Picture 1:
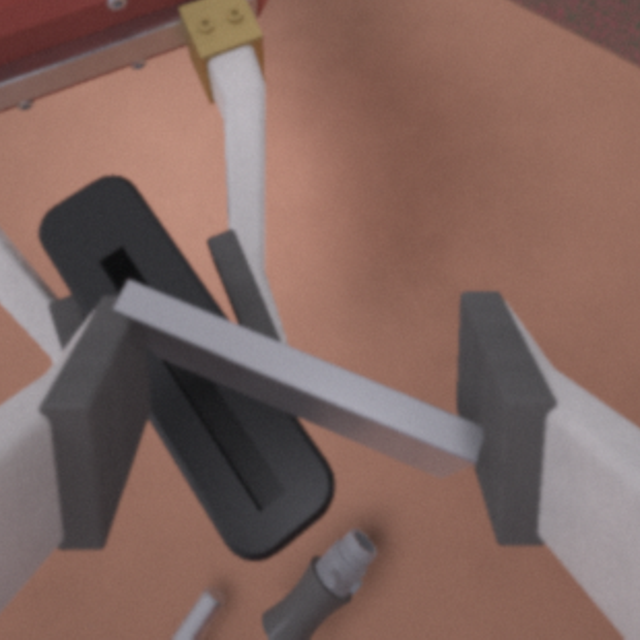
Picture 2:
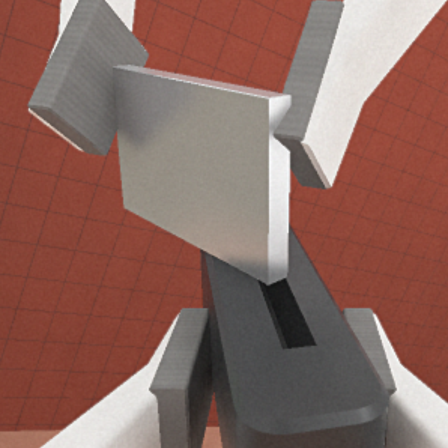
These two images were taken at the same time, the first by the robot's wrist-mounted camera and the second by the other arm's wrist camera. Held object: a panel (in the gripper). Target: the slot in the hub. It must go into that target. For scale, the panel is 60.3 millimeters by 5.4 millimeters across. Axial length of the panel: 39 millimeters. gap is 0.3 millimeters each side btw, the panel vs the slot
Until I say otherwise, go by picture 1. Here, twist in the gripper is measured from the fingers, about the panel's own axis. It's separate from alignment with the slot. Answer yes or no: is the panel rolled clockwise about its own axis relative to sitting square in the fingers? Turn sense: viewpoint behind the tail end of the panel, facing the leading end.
Yes
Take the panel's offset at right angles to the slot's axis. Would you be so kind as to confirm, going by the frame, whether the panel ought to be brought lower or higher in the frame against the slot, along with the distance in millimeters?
Higher, 6.6 mm
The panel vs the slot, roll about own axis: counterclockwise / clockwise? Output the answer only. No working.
Counterclockwise
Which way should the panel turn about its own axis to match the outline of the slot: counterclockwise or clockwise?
Clockwise
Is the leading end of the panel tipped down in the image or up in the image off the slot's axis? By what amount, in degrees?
0 degrees
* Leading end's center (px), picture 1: (299, 402)
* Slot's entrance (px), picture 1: (185, 368)
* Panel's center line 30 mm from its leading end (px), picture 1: (294, 376)
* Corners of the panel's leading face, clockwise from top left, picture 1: (169, 332), (448, 450), (440, 478), (157, 356)
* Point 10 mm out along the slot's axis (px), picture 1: (177, 359)
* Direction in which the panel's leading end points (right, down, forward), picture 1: [0.01, 0.44, 0.90]
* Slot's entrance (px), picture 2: (267, 268)
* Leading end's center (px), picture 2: (194, 238)
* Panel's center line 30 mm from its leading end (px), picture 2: (189, 116)
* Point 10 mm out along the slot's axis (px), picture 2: (267, 226)
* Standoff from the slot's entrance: 0.1 mm
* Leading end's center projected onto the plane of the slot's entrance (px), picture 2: (194, 238)
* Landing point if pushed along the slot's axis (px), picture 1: (299, 402)
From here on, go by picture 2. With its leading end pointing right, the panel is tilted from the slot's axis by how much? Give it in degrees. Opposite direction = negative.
0
